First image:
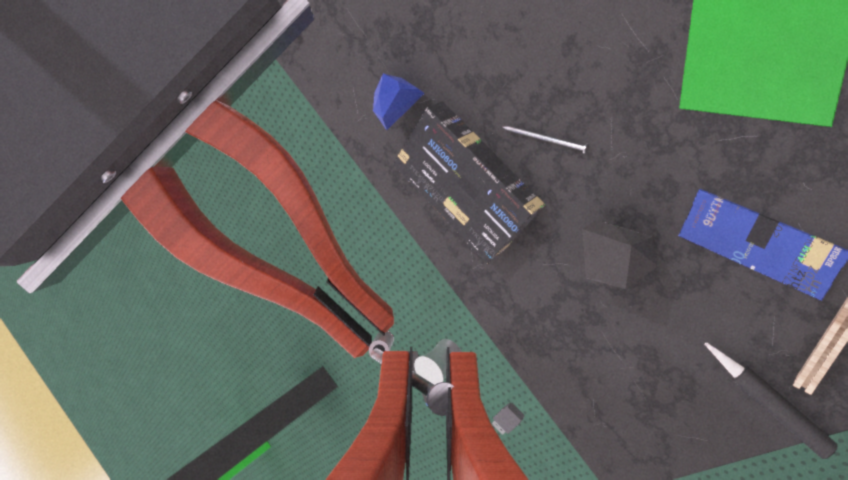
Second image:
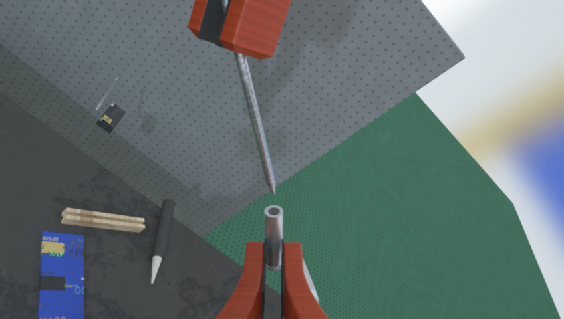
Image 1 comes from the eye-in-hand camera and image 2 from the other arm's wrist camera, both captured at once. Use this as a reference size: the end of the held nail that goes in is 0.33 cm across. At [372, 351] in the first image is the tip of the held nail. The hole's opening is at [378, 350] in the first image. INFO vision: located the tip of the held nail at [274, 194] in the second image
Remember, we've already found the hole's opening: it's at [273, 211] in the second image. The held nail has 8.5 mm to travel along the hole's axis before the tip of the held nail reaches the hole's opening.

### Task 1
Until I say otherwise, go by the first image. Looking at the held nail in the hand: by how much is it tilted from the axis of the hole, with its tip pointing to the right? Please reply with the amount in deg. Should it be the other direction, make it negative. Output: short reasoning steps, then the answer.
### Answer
Tip at [372, 351]
50 mm back along its center line: [420, 383]
If it were straight, that would be at [353, 385]
The difference has a component of 65.6 px to the right
At about 4.15 px/mm, that's 65.6 / 4.15 = 15.8 mm
Its tail end leans asin(15.8 / 50) = 18° that way, so its tip points to the left
Final answer: -18
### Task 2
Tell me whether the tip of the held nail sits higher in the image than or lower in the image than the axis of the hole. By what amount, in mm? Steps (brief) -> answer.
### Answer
Tip at [372, 351], hole at [378, 350]
Gap along the axis ≈ 8.5 mm
Pushed straight in, it lands at [374, 347]
Its miss has a component of 3.4 px toward the top of the picture
Scale that way ≈ 3.04 px/mm
Offset = 3.4 / 3.04 = 1.1 mm
Final answer: higher, 1.1 mm
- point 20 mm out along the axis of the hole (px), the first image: [373, 361]
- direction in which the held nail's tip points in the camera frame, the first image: [-0.31, 0.01, 0.95]
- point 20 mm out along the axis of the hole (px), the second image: [273, 163]
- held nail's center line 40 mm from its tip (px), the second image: [245, 77]
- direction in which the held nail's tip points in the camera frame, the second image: [0.21, 0.92, 0.33]
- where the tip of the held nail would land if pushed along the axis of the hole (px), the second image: [274, 214]
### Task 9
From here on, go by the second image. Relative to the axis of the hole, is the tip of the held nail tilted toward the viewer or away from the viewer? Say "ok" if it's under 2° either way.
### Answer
toward
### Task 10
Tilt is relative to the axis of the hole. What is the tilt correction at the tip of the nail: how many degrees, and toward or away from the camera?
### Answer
14° away from the camera
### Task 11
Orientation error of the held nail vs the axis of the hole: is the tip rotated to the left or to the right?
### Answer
right
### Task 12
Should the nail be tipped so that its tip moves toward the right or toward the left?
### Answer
Its tip should move toward the left.
